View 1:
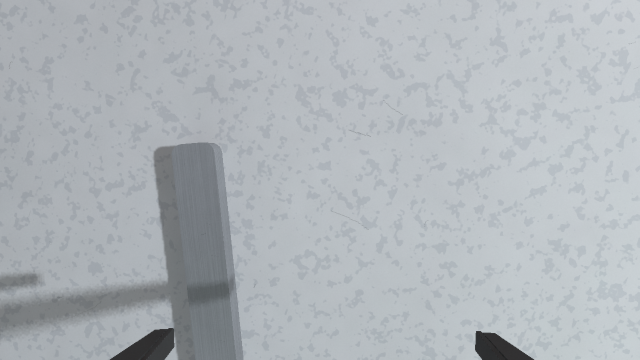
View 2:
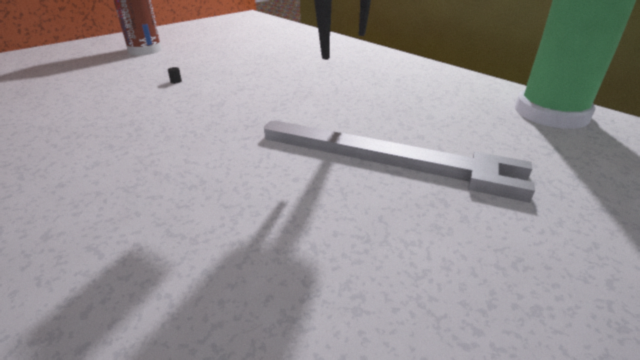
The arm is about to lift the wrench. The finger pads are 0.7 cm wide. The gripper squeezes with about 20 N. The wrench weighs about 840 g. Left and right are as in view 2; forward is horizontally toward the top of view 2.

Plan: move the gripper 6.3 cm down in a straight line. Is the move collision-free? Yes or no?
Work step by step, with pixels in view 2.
Path of the gripper's tip: (345, 46) to (342, 98)
Height above the table: 9.3 cm to 3.0 cm
Nothing is in the way.
Answer: Yes
